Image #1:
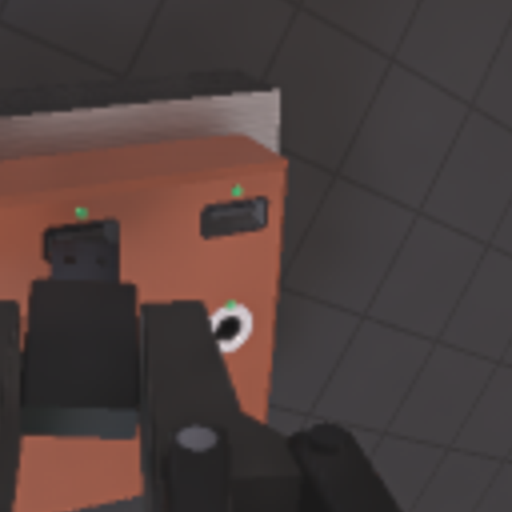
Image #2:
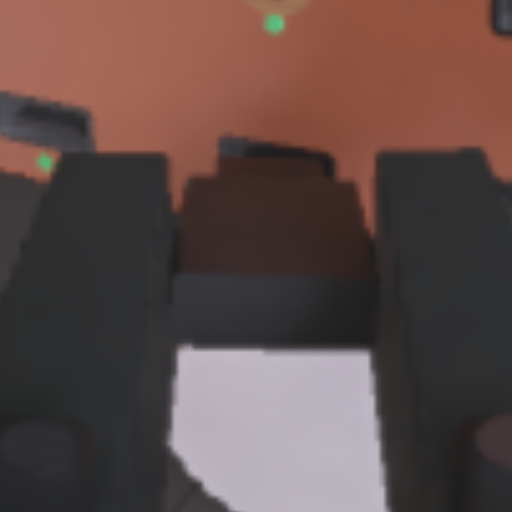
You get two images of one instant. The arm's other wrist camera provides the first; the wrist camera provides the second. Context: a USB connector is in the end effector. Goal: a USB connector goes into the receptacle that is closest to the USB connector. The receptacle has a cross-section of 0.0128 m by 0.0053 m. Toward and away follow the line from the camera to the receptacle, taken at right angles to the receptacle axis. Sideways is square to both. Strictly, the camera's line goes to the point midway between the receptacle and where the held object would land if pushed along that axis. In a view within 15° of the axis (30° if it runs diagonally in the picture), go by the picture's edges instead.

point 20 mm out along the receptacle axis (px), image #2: (210, 263)
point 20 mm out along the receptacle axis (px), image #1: (121, 287)
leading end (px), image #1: (85, 250)
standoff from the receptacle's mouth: 0.003 m
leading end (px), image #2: (268, 175)
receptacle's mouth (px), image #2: (276, 169)
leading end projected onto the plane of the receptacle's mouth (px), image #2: (276, 164)
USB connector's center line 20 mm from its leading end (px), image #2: (271, 233)
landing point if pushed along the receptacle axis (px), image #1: (80, 244)

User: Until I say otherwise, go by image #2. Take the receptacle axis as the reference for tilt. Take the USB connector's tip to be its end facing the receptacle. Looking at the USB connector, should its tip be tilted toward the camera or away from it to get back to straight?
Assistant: toward
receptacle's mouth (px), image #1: (81, 240)
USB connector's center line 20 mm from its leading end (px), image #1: (82, 328)

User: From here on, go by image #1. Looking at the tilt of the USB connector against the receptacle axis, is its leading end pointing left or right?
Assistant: right

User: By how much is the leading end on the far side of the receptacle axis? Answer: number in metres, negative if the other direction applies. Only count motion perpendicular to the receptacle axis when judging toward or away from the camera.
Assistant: 0.001
